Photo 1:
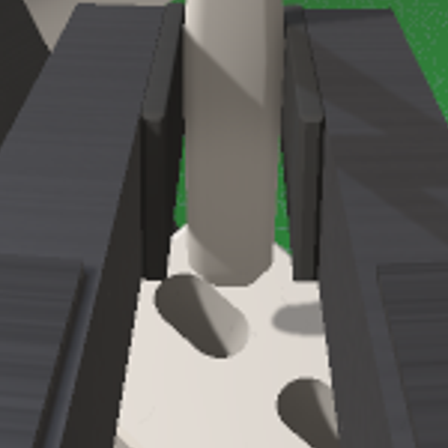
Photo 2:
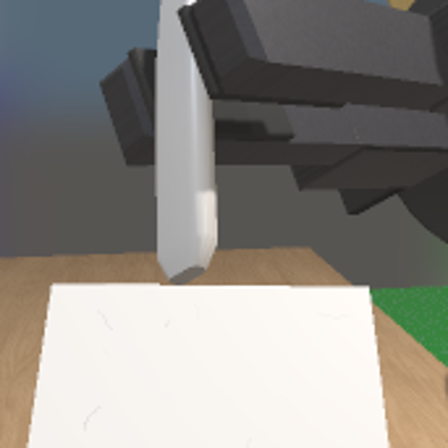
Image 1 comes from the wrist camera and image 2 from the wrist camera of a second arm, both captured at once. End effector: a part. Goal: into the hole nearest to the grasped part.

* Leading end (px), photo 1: (229,278)
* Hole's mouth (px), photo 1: (201,315)
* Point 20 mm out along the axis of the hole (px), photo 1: (228,254)
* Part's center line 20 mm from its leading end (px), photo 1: (231,177)
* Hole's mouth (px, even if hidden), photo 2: (195,341)
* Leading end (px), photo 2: (187,275)
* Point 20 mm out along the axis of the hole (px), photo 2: (197,231)
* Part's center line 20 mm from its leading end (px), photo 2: (184,156)
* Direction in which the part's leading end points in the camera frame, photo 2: [0.02, 0.88, -0.47]
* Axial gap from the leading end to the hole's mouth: 12.4 mm
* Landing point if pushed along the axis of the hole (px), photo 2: (184,346)
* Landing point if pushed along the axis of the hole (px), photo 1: (213,314)
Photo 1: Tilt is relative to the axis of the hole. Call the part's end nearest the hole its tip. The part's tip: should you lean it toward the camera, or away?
away
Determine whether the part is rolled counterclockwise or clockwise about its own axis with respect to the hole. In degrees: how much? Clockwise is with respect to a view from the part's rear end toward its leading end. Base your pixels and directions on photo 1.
40° counterclockwise
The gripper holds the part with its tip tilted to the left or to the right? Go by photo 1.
The tip is tilted to the right.
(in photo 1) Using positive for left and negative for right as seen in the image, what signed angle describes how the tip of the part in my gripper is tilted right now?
-13°
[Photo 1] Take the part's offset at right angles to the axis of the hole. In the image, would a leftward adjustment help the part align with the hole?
Yes
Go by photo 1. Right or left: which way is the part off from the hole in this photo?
It's off to the right.
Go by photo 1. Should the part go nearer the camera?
Yes
